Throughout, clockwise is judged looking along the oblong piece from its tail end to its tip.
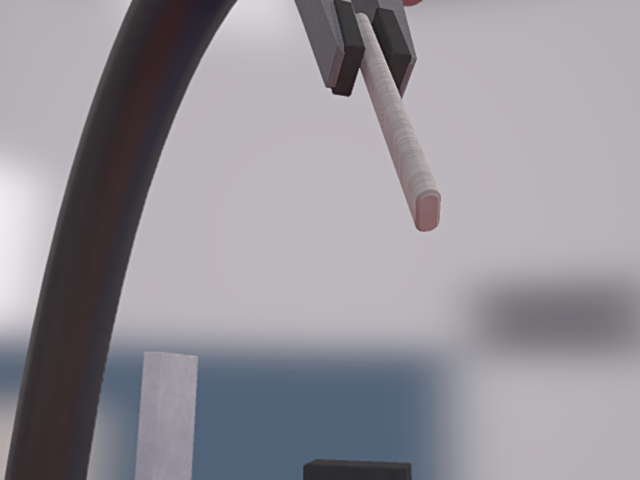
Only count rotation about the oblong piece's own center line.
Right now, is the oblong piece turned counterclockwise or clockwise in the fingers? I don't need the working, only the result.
clockwise
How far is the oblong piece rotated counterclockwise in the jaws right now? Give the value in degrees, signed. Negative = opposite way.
-19
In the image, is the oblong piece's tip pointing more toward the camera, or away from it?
toward
